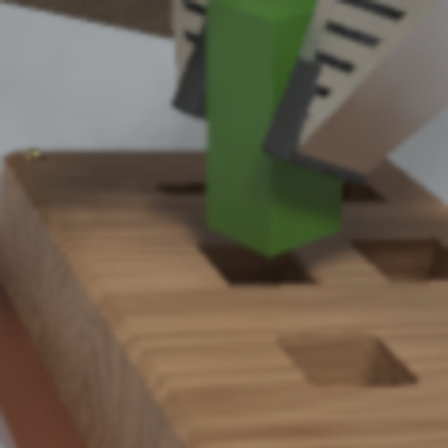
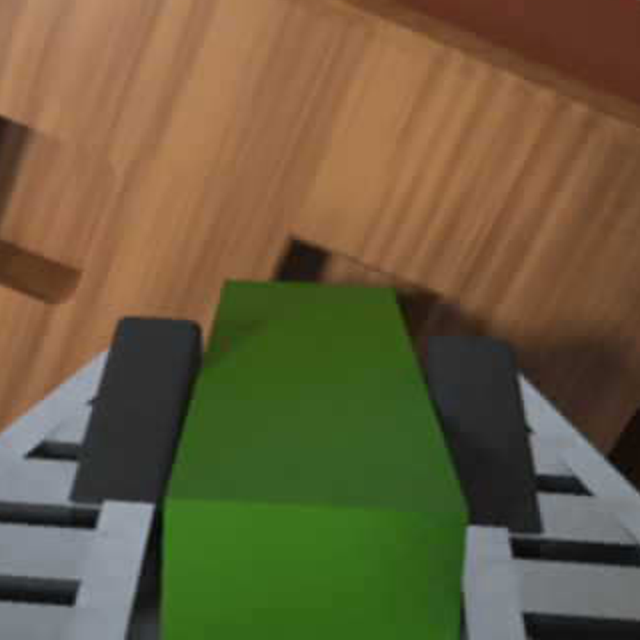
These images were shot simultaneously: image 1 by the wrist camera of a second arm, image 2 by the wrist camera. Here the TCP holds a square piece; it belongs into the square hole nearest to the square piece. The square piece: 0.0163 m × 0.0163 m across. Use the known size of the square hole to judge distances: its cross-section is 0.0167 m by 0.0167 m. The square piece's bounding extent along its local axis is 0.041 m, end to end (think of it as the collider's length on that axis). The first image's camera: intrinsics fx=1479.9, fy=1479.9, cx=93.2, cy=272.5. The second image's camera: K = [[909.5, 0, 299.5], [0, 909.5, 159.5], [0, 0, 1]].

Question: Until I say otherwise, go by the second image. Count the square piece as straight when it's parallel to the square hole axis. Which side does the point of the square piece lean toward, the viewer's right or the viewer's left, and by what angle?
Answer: The viewer's left, 2°
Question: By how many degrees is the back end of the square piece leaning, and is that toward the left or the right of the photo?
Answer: 2°, toward the right.
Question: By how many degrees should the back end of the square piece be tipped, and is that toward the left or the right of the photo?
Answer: 2°, toward the left.
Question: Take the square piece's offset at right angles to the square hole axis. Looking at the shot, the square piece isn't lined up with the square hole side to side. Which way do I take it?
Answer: Right
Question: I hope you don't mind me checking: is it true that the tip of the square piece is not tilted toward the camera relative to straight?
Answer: Yes
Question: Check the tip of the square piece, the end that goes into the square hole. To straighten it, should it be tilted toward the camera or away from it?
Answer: Toward the camera
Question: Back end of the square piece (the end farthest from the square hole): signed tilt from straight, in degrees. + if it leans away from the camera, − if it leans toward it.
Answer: -7°
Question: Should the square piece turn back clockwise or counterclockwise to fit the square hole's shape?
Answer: clockwise
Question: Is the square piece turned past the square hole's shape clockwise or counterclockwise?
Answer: counterclockwise
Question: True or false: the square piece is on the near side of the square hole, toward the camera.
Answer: True
